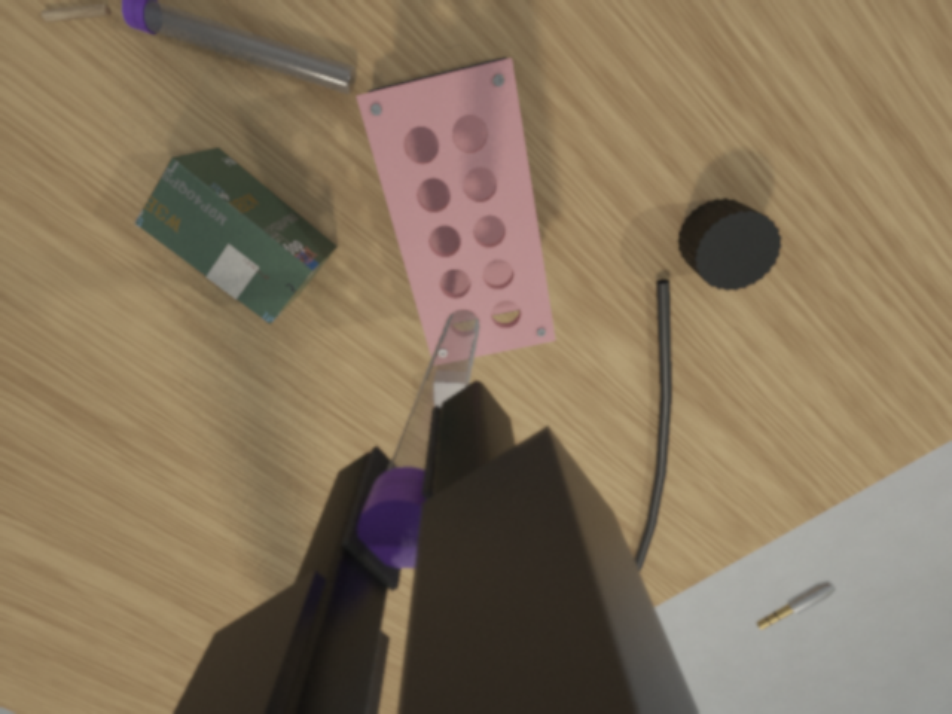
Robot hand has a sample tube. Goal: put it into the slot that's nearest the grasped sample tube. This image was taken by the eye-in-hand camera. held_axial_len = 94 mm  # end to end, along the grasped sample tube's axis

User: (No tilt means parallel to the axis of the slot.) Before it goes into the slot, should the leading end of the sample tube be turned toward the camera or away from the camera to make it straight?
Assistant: toward
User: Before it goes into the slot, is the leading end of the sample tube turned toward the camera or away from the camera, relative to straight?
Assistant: away
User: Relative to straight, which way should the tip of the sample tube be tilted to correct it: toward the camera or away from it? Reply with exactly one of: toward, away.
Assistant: toward
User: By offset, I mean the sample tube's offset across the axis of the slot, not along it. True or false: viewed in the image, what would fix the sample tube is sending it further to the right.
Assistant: False
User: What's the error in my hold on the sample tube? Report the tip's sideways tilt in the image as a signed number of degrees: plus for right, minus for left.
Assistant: 6°
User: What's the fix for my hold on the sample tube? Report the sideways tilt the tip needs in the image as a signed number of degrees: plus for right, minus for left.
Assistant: -6°
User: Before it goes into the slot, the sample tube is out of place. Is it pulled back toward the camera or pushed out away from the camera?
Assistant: Pulled back
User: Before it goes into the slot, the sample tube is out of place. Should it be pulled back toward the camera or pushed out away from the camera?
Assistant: Pushed out
